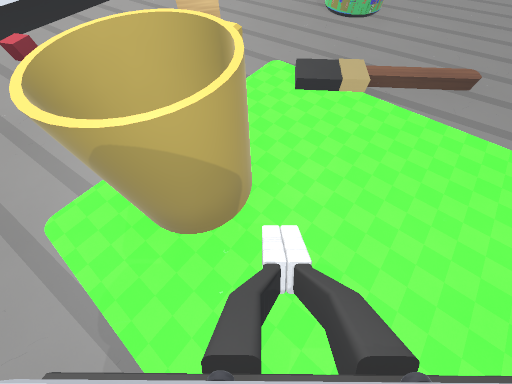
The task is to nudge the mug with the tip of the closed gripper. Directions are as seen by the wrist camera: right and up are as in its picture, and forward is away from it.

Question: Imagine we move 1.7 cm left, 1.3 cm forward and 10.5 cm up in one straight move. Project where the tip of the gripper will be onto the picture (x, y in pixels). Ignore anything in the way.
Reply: (246, 46)

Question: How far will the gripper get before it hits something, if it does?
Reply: About 4.9 cm
